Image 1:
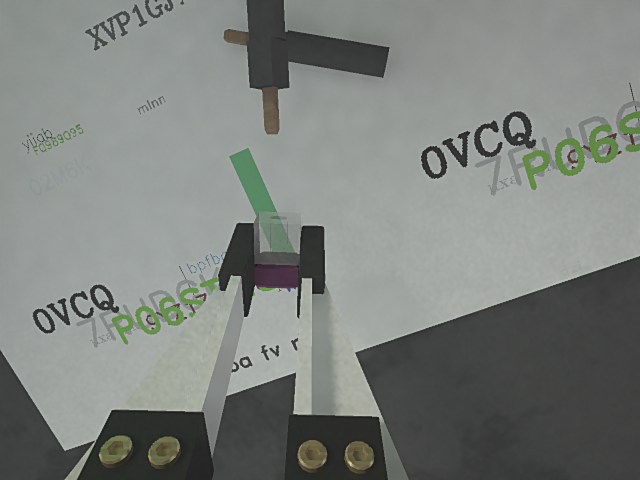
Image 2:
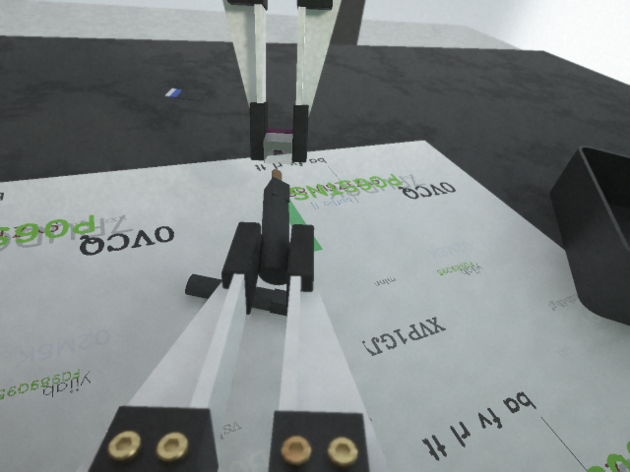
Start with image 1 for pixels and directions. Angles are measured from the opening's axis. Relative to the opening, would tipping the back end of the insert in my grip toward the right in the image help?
Yes
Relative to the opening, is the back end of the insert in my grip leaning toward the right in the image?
No
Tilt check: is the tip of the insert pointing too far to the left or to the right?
right
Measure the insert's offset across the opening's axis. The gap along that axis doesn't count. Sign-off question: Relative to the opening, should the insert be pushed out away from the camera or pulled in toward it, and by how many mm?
Out away from the camera, 1.1 mm
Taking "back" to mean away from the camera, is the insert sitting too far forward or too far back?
too far forward
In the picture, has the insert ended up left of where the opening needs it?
Yes
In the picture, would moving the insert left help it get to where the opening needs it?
No
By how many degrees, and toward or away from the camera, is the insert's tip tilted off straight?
9 degrees, toward the camera.
